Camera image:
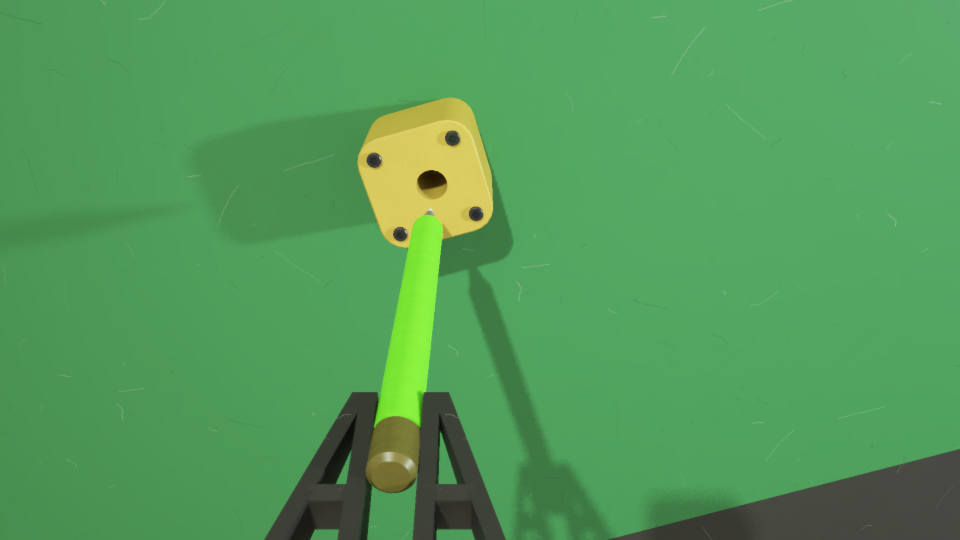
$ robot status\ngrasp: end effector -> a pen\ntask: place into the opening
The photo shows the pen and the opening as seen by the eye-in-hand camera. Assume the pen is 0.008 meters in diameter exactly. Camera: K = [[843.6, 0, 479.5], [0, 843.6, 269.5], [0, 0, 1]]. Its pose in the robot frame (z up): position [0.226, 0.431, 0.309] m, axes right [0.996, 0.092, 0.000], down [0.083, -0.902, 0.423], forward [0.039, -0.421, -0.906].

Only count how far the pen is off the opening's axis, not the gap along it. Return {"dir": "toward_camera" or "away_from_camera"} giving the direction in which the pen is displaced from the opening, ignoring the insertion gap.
{"dir": "away_from_camera"}
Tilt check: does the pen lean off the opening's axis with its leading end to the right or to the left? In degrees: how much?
0.0 degrees
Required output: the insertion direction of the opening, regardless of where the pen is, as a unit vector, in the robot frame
[0.00, 0.00, -1.00]
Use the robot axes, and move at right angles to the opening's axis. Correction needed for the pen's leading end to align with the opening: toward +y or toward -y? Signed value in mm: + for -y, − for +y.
-3.5
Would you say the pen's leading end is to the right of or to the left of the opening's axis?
Right
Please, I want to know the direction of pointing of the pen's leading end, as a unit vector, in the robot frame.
[0.00, 0.00, -1.00]
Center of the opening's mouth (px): (431, 184)
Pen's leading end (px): (430, 209)
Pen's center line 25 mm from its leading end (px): (425, 245)
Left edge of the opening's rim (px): (416, 182)
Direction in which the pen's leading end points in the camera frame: [0.00, -0.42, 0.91]
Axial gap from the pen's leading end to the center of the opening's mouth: 10.8 mm
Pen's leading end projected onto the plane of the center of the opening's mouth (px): (432, 196)
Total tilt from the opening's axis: 0.0 degrees
